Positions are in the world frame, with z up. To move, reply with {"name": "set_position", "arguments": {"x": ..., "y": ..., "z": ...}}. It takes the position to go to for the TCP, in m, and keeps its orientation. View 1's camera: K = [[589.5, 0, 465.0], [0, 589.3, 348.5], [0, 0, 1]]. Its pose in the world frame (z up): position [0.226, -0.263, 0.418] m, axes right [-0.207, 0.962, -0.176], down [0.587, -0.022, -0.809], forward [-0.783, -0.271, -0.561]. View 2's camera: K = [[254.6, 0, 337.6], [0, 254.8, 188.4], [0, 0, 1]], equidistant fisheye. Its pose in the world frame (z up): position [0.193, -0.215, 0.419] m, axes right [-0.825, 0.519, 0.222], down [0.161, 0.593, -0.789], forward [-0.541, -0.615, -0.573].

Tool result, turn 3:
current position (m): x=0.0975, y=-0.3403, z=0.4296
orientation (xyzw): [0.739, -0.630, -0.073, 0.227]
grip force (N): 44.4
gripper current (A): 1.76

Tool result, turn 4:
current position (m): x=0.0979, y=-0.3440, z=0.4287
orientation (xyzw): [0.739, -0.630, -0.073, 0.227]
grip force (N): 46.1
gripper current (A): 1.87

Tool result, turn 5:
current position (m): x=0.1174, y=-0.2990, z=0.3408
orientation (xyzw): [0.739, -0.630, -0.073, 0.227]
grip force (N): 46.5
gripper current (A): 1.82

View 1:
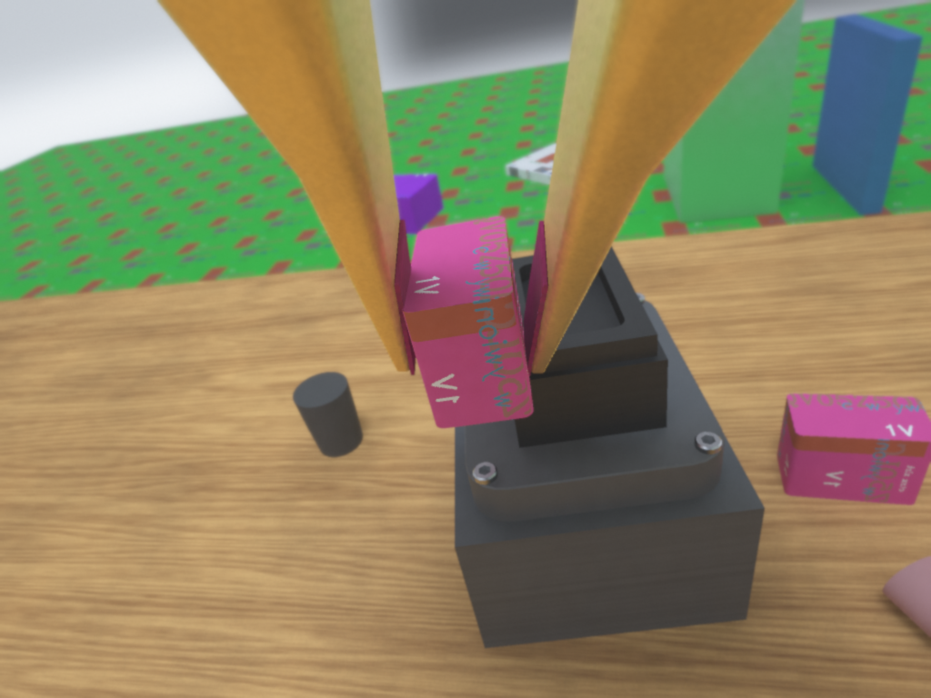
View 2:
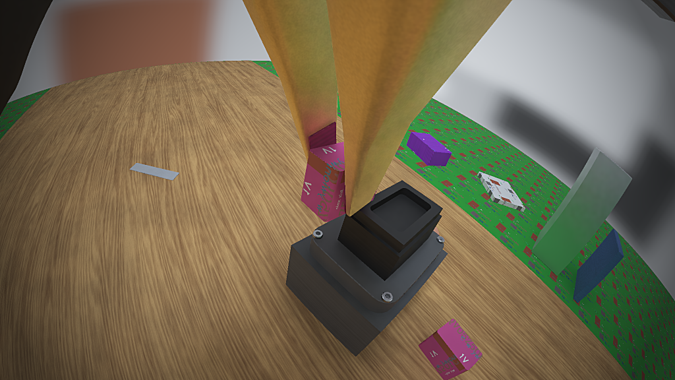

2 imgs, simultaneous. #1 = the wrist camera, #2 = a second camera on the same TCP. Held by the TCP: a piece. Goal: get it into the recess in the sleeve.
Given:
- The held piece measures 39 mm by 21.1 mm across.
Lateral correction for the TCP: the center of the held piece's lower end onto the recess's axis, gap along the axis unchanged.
{"name": "set_position", "arguments": {"x": 0.0806, "y": -0.2821, "z": 0.3408}}

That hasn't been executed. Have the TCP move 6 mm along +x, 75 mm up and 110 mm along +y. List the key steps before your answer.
Now at x=0.1174, y=-0.2990, z=0.3408
Move by x=0.0060, y=0.1100, z=0.0750
x: 0.1174 + 0.0060 = 0.1234
y: -0.2990 + 0.1100 = -0.1890
z: 0.3408 + 0.0750 = 0.4158
=> {"name": "set_position", "arguments": {"x": 0.1234, "y": -0.1890, "z": 0.4158}}
